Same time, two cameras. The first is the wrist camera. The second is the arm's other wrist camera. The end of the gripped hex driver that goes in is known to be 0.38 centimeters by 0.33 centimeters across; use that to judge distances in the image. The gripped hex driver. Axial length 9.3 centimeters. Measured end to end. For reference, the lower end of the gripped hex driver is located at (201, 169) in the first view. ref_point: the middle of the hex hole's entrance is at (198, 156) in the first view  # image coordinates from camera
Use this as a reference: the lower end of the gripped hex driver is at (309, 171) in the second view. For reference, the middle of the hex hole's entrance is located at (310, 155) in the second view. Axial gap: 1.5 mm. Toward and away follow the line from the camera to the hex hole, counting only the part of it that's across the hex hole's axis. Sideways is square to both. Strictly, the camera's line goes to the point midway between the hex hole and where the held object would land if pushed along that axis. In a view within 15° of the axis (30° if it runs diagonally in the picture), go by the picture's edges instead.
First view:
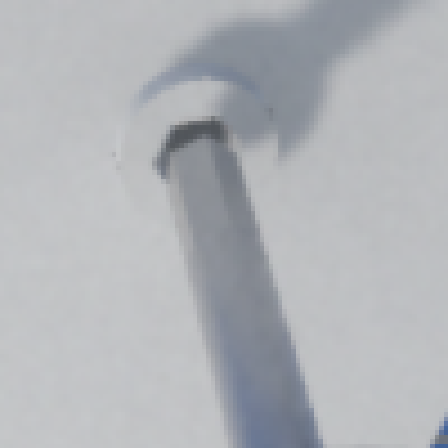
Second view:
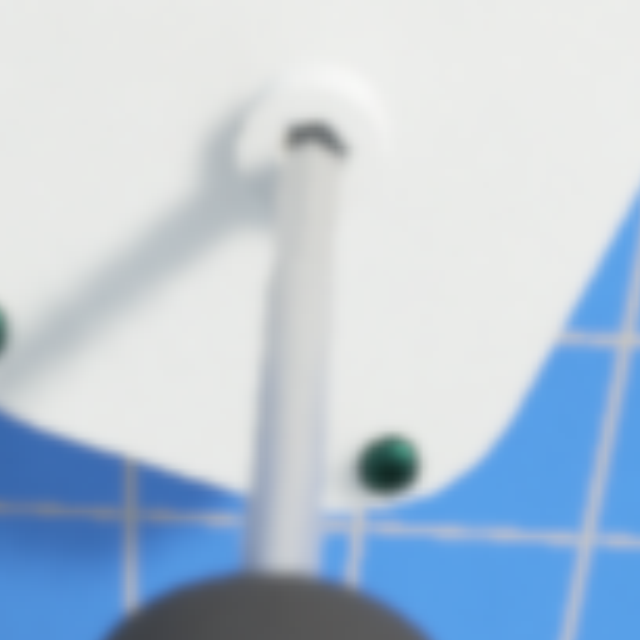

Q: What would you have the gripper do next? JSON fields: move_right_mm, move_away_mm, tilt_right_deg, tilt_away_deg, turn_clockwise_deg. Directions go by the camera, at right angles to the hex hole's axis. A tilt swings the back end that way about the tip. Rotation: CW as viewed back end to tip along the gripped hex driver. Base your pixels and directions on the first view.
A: {"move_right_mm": 0.0, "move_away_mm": 0.0, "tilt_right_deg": 0, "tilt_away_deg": 0, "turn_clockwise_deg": 18}
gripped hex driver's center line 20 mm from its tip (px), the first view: (256, 374)
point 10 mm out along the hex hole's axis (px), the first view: (223, 251)
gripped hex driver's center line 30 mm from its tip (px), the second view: (280, 559)
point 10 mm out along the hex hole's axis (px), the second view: (301, 273)
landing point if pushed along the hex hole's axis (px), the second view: (311, 155)
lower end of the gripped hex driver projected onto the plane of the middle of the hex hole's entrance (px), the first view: (197, 156)
